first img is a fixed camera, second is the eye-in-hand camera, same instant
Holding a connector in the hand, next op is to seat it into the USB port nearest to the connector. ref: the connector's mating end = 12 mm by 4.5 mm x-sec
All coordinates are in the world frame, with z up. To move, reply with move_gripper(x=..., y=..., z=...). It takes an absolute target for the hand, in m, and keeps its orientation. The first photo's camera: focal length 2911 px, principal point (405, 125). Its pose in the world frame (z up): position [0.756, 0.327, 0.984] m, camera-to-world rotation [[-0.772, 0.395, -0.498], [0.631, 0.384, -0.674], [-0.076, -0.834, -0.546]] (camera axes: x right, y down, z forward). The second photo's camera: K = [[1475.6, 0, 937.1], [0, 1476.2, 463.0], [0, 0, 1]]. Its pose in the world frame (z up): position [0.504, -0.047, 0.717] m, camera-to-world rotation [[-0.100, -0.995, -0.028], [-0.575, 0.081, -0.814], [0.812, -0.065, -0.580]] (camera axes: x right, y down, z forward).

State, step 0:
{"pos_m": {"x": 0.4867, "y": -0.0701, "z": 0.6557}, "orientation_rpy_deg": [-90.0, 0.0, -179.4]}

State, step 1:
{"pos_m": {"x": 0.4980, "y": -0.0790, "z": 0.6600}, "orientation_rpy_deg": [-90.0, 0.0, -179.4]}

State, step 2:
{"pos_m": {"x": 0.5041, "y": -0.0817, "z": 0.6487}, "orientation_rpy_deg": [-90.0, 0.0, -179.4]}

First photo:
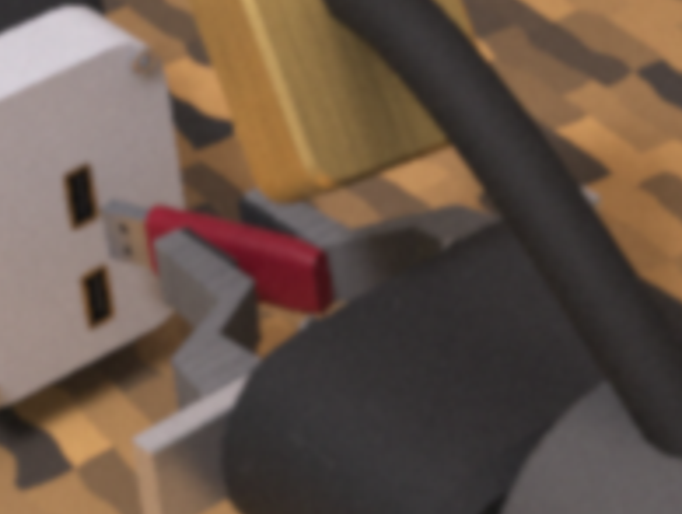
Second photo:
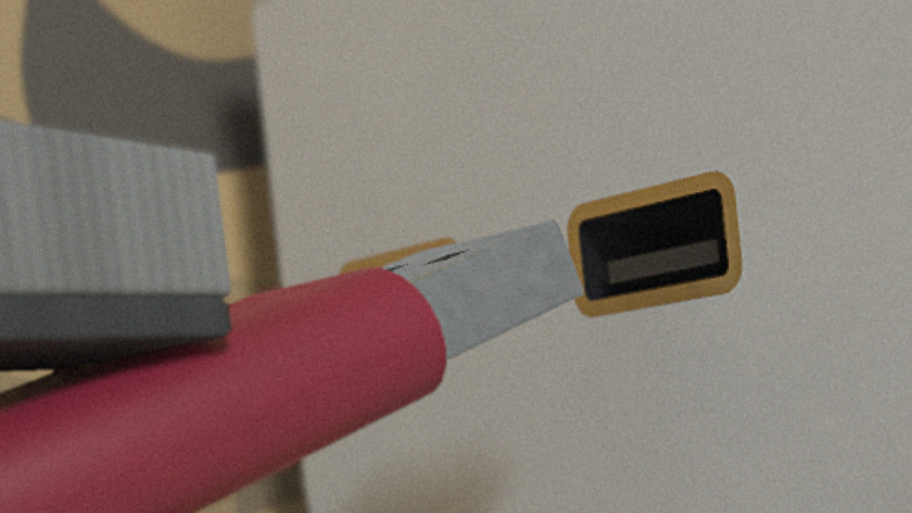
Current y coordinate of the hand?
-0.0817 m

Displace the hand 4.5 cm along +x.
move_gripper(x=0.5491, y=-0.0817, z=0.6487)

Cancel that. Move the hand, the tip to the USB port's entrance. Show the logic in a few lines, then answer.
Now at {"x": 0.5041, "y": -0.0817, "z": 0.6487}
Move by {"x": 0.0011, "y": -0.0079, "z": 0.0045}
x: 0.5041 + 0.0011 = 0.5052
y: -0.0817 - 0.0079 = -0.0896
z: 0.6487 + 0.0045 = 0.6532
Answer: move_gripper(x=0.5052, y=-0.0896, z=0.6532)
